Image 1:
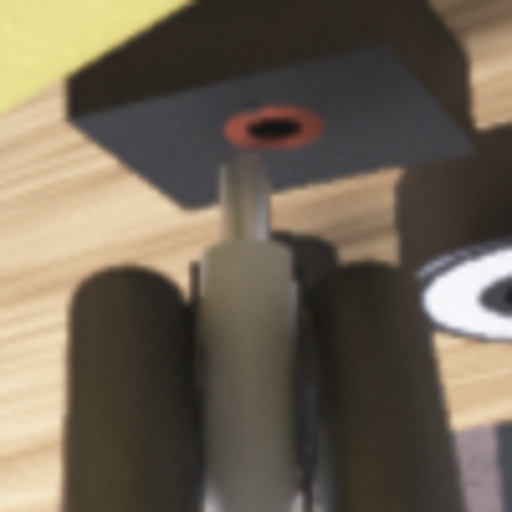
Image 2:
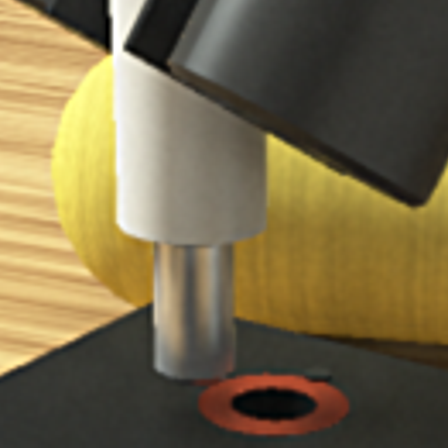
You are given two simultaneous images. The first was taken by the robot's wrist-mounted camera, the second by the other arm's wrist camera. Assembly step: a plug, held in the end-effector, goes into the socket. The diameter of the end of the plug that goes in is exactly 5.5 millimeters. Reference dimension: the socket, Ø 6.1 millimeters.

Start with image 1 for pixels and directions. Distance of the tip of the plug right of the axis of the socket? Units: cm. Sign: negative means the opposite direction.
-0.34

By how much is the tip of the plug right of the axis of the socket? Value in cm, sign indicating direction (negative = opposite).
-0.34

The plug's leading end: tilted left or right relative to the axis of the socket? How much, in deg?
Right, 1 deg

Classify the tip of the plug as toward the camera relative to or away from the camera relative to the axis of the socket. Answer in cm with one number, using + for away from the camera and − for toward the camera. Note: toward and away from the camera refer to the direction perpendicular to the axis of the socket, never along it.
0.43

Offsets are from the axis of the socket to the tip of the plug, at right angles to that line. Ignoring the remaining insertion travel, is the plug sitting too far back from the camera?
Yes.

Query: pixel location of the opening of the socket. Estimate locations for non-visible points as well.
(274, 128)

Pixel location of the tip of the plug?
(244, 162)

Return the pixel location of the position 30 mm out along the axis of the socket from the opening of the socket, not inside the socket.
(286, 396)

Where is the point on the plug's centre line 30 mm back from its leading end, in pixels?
(249, 426)

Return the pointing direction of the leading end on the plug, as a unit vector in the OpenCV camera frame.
[0.00, -0.94, 0.34]

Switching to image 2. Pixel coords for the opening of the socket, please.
(273, 404)

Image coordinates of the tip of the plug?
(195, 376)

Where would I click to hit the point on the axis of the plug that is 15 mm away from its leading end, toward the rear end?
(192, 163)

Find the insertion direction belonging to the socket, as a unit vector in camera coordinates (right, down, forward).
[-0.06, 0.89, 0.45]

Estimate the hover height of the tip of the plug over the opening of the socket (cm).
0.19 cm

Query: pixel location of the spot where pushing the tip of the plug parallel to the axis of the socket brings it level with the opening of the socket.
(195, 401)

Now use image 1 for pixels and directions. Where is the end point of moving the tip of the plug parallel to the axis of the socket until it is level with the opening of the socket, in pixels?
(243, 146)
